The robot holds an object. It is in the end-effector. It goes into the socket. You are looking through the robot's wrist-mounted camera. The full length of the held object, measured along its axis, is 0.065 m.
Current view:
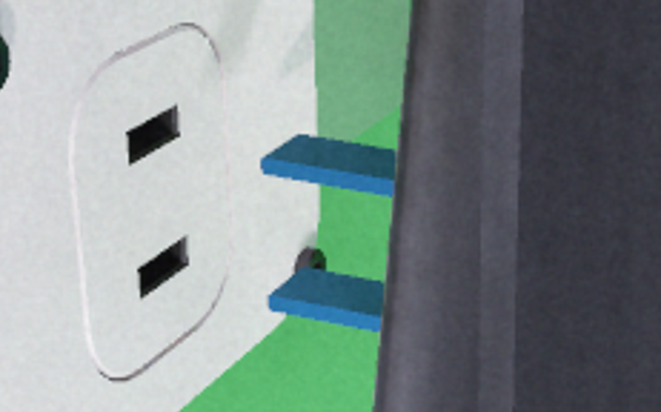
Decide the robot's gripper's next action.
It's lined up and straight, so push it straight in.

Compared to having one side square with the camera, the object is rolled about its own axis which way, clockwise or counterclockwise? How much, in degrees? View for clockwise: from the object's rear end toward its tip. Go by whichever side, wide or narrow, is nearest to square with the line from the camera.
27 deg counterclockwise
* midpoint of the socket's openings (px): [159, 201]
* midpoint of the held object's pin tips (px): [280, 221]
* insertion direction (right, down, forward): [-0.96, -0.17, 0.24]
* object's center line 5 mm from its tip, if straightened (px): [332, 231]
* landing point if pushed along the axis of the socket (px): [158, 199]
